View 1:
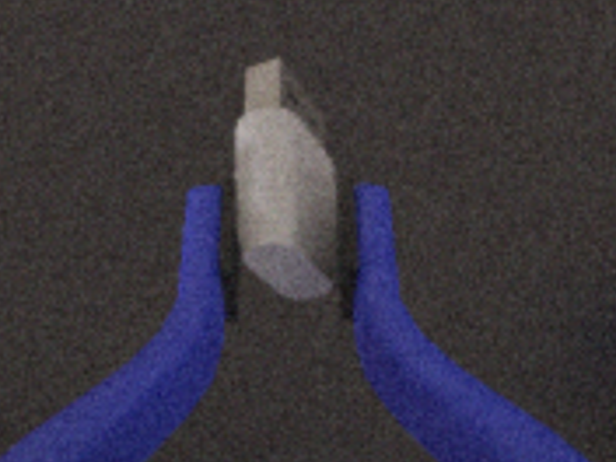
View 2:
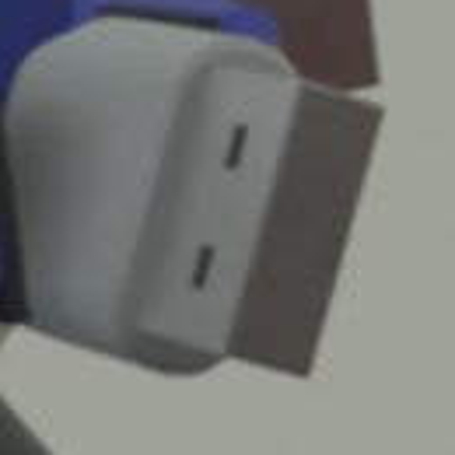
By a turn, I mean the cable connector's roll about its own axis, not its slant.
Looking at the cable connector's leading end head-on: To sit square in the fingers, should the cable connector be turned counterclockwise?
Yes
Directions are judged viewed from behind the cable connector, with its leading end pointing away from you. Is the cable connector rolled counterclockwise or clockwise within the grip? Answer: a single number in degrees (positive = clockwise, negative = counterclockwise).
-26.0
